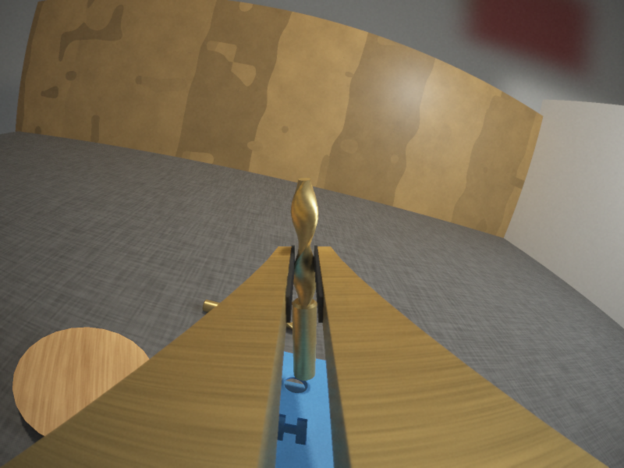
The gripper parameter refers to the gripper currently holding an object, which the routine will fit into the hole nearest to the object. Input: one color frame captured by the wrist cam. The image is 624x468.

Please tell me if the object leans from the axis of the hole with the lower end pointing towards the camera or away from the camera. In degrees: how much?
1° towards

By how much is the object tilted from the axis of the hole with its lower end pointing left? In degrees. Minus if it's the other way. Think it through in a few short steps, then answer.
Lower end at (304, 375)
50 mm back along its center line: (304, 268)
If it were straight, that would be at (339, 277)
The difference has a component of 36.1 px left
At about 2.82 px/mm, that's 36.1 / 2.82 = 12.8 mm
Its top leans asin(12.8 / 50) = 15° that way, so its lower end points right
Answer: -15

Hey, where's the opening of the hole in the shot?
(295, 383)

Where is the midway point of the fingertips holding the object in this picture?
(304, 255)

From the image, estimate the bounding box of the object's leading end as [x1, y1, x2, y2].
[295, 369, 313, 380]

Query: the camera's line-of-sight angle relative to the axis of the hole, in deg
44

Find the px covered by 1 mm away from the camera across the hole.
1.6

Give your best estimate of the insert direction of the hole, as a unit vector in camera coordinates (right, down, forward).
[-0.24, 0.91, 0.33]

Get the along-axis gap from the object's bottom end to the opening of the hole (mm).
6.4

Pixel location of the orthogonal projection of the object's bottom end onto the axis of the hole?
(298, 374)

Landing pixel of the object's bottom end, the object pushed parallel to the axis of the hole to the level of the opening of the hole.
(300, 384)

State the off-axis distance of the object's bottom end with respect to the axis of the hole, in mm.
2.5
